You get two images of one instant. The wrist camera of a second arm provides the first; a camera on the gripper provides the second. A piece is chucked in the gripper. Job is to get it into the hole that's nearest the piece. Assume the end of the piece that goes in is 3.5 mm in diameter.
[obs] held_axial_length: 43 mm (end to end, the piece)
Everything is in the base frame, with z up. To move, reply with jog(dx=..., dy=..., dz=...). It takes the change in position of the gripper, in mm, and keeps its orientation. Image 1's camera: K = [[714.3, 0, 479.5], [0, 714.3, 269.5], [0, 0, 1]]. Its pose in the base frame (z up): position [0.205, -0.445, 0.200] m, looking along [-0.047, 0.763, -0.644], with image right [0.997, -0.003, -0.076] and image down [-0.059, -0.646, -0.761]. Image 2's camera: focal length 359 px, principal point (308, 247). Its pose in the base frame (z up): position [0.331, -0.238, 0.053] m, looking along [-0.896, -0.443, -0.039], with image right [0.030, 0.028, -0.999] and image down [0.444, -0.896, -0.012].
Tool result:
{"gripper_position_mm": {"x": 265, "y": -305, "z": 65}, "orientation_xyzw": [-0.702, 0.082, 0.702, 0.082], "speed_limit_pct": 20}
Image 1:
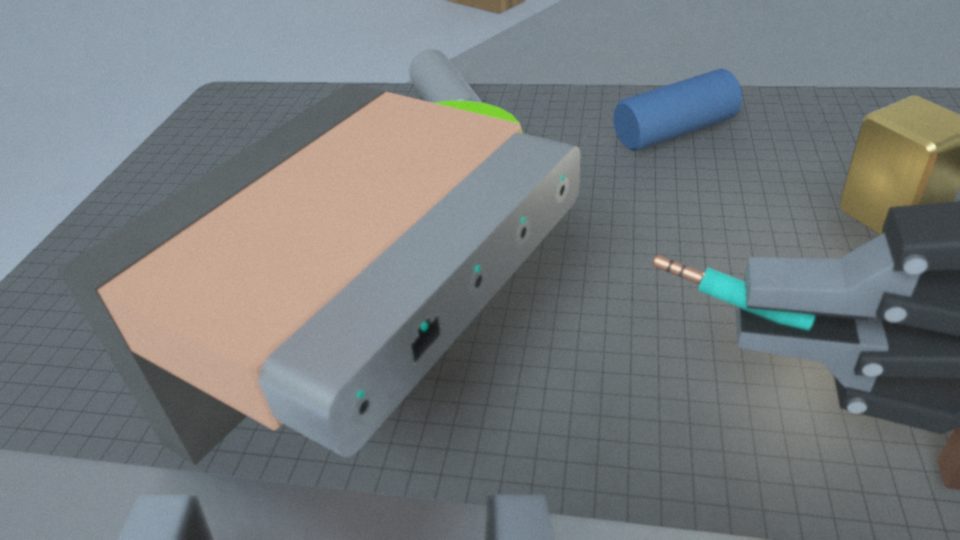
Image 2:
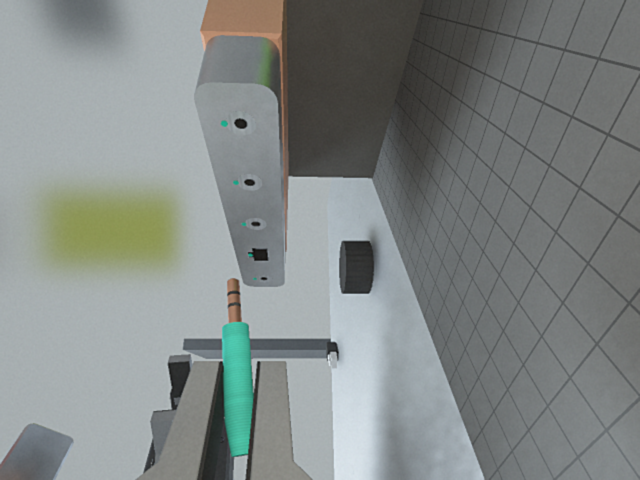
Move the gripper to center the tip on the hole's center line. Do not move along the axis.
jog(dx=-2, dy=-3, dz=-1)

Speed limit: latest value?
20%

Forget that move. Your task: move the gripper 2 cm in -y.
jog(dx=0, dy=-20, dz=0)
